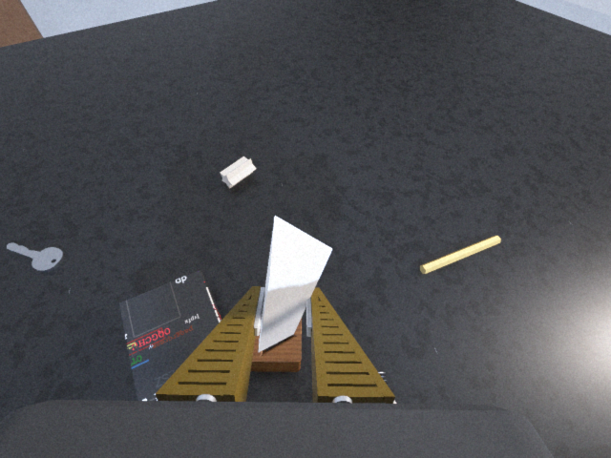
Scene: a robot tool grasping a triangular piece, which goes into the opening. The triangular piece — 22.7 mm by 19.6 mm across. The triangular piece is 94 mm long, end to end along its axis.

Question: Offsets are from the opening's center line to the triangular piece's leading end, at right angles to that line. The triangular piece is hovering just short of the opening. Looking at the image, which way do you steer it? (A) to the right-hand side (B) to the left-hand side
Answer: A
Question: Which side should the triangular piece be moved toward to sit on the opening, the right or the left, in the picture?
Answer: right
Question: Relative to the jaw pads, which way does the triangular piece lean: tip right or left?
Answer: Left
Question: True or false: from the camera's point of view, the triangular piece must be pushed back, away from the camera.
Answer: True
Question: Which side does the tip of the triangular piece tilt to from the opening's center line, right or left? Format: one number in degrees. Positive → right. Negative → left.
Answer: -7
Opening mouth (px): (273, 335)
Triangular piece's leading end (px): (271, 332)
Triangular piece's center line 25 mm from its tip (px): (275, 317)
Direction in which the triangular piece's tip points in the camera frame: [-0.16, 0.57, 0.81]
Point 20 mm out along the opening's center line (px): (272, 326)
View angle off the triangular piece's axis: 17 deg
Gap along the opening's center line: 26 mm
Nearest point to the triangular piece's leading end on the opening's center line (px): (271, 323)
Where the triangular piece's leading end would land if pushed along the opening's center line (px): (273, 344)
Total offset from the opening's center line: 6 mm
